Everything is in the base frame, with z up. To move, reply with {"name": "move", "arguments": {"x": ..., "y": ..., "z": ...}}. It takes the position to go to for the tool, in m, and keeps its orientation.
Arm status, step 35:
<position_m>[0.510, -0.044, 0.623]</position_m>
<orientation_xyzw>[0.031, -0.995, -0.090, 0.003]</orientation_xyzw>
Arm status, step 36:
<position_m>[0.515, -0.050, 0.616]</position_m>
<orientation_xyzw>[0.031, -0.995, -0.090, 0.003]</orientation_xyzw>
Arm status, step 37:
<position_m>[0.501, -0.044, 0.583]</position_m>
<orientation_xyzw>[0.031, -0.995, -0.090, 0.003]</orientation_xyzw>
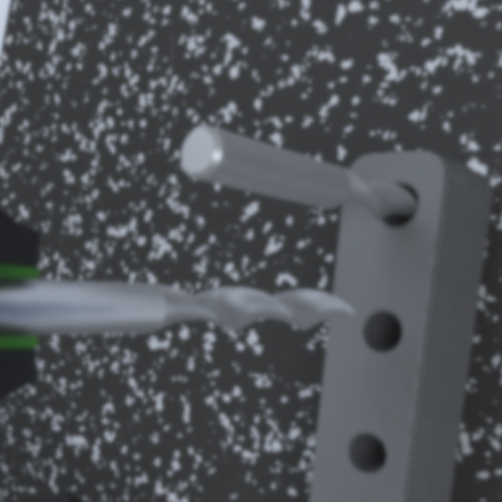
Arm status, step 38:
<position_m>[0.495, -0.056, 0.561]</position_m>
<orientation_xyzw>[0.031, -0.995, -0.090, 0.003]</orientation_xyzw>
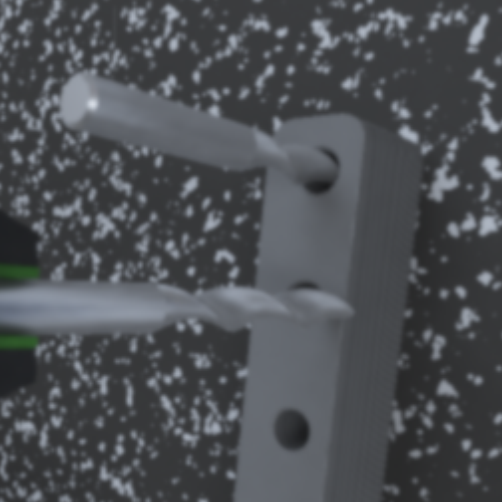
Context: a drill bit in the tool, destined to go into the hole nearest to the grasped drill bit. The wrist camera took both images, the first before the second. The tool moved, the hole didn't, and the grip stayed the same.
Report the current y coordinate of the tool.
-0.056 m
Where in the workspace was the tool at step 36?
[0.515, -0.050, 0.616]
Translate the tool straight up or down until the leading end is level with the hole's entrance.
{"name": "move", "arguments": {"x": 0.495, "y": -0.056, "z": 0.559}}
